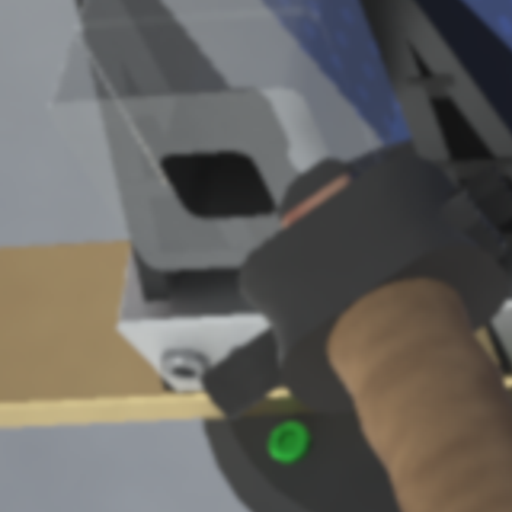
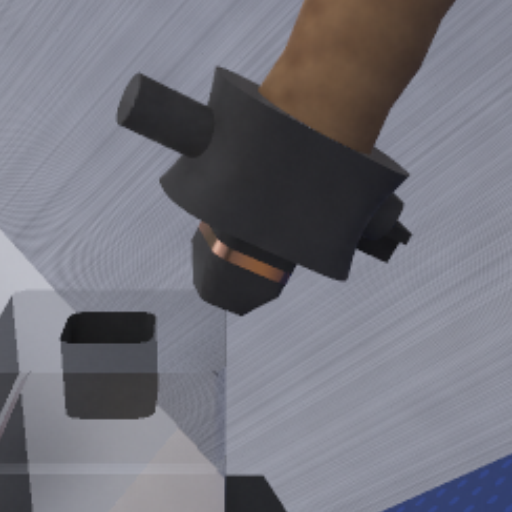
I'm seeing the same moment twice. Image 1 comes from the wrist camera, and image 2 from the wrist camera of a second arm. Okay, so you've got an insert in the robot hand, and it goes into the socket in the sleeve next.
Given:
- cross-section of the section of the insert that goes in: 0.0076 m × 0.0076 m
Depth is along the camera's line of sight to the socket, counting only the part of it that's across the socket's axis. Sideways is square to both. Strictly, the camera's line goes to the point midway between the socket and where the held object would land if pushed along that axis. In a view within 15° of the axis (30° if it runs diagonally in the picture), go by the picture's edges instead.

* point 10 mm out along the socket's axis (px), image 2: (103, 215)
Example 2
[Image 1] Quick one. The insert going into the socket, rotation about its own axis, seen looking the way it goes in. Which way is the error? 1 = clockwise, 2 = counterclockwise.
2
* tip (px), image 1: (322, 184)
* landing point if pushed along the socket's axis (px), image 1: (326, 165)
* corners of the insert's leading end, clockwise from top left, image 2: (191, 279), (233, 296), (245, 318), (201, 300)
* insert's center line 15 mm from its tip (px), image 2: (301, 146)
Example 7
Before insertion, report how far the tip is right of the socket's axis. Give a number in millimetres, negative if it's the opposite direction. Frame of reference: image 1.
8
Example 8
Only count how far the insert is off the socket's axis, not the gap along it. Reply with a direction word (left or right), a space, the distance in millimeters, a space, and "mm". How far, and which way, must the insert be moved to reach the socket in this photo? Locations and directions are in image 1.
left 8 mm
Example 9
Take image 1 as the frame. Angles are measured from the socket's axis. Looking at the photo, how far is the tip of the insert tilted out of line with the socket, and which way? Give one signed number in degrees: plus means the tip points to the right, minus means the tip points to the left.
-24°
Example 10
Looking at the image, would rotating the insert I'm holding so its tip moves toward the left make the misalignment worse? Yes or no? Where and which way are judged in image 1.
Yes
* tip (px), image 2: (217, 298)
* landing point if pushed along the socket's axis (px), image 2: (218, 320)
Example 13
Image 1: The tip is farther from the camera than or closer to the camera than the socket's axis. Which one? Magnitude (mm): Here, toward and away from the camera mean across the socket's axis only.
6 mm closer
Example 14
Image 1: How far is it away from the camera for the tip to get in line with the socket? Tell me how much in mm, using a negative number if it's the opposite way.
6
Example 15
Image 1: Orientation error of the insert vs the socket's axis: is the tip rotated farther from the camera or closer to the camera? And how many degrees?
14° farther
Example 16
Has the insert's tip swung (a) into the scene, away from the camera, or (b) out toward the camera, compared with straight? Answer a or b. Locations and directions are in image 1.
a
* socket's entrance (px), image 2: (109, 327)
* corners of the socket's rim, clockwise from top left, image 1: (152, 155), (248, 149), (282, 215), (191, 220)
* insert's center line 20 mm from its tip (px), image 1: (410, 356)
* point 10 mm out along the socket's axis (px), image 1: (196, 280)
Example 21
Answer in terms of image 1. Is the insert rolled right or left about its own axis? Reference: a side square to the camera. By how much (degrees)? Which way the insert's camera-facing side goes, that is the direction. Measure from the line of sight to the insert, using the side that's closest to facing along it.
14° left
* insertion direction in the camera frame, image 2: [0.00, 0.90, 0.43]
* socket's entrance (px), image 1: (219, 186)
